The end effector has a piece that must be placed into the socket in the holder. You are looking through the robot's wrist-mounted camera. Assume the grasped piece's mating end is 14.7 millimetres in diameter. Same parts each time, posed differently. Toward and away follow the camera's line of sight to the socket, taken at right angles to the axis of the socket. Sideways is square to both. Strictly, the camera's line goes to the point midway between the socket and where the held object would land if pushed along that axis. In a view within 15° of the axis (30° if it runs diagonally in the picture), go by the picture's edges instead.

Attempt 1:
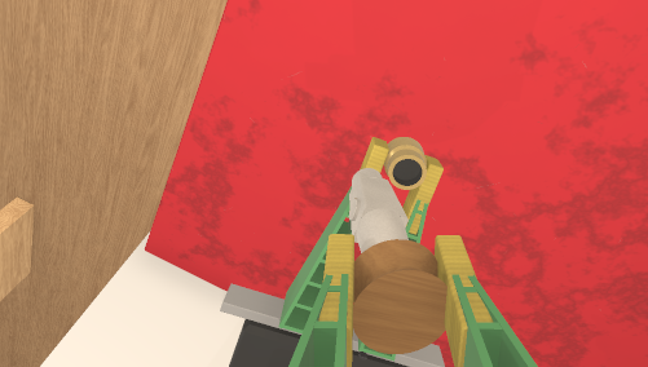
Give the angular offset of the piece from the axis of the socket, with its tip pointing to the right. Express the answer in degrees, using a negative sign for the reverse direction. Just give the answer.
-6
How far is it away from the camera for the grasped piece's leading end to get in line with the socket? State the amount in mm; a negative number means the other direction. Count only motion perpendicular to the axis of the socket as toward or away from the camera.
5.1
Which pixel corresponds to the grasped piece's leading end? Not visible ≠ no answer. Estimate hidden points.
(367,181)
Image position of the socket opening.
(407,172)
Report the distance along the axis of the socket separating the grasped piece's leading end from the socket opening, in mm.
14.8

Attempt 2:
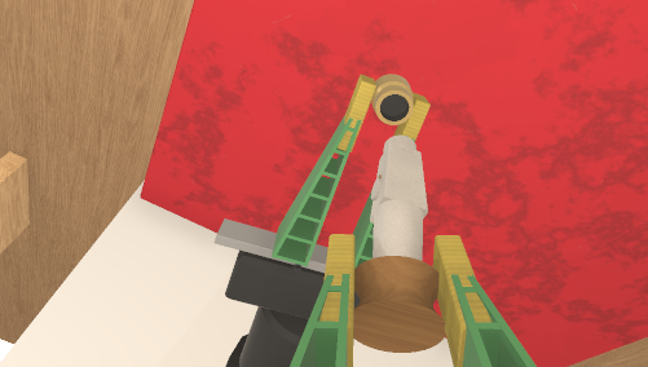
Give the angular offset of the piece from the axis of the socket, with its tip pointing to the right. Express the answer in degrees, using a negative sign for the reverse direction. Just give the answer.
9
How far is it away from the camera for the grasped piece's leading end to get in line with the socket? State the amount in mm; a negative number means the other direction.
-6.6
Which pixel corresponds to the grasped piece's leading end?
(400,147)
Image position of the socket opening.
(394,108)
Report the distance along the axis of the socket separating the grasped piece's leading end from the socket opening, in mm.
30.4

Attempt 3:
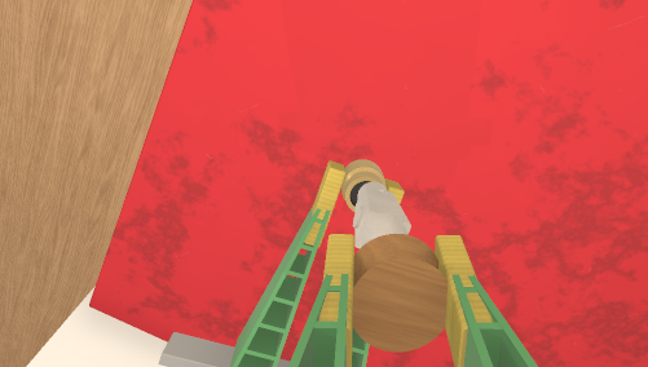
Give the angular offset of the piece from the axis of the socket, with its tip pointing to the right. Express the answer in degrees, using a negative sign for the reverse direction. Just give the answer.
0
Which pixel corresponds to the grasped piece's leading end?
(372,195)
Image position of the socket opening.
(365,195)
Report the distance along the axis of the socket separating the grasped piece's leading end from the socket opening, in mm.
0.2

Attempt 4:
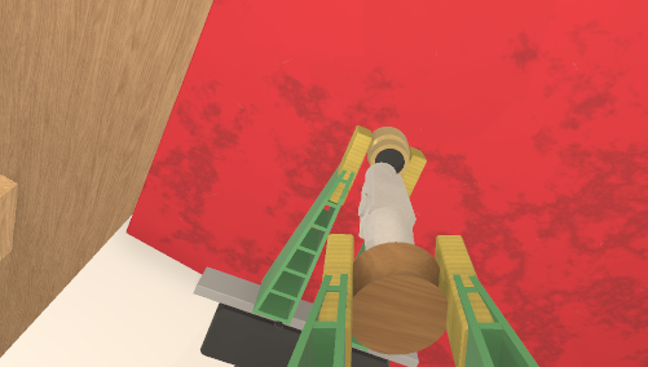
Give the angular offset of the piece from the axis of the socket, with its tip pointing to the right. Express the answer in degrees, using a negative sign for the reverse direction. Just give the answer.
-1
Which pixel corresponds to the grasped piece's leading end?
(380,175)
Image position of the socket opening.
(389,162)
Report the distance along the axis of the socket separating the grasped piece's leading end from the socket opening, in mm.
13.9

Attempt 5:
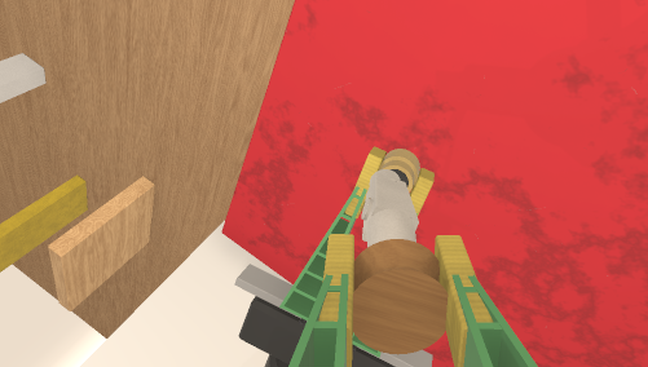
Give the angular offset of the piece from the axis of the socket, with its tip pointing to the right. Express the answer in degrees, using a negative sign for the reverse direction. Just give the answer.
-14
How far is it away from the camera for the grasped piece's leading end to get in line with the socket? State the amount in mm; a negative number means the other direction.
12.0
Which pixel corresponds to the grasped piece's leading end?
(385,182)
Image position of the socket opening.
(395,181)
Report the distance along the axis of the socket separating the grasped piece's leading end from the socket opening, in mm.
30.0

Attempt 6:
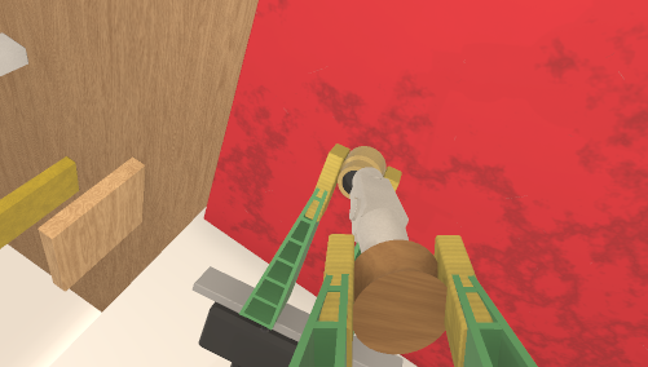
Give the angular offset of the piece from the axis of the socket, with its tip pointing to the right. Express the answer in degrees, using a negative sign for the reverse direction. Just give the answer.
-18
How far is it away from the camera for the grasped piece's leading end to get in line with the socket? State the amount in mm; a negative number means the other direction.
10.0
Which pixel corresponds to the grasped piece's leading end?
(367,180)
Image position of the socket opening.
(356,183)
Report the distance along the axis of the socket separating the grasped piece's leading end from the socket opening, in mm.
9.4

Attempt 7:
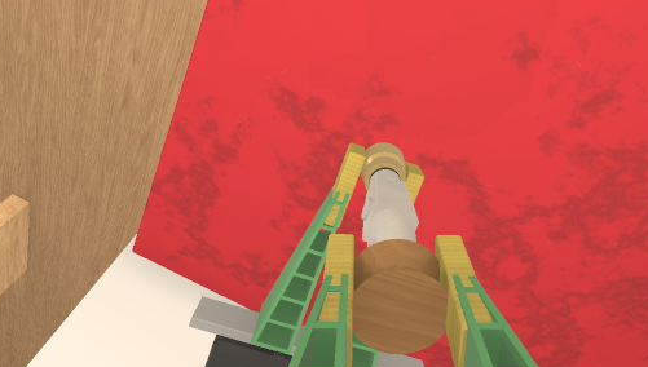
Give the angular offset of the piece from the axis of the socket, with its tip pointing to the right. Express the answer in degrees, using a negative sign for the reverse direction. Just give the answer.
0
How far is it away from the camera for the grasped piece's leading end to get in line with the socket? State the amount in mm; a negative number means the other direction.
0.0
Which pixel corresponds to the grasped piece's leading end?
(385,182)
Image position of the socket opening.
(384,181)
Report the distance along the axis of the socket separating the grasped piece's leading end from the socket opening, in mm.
1.2

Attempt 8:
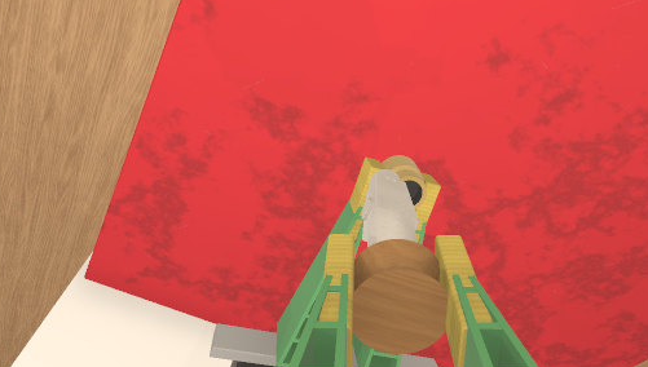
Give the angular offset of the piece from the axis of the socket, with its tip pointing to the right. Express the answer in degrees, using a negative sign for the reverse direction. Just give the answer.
8
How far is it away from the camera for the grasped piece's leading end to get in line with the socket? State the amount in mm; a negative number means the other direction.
13.3
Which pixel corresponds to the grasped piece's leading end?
(385,182)
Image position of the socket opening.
(407,194)
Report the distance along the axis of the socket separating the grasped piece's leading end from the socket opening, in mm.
3.7
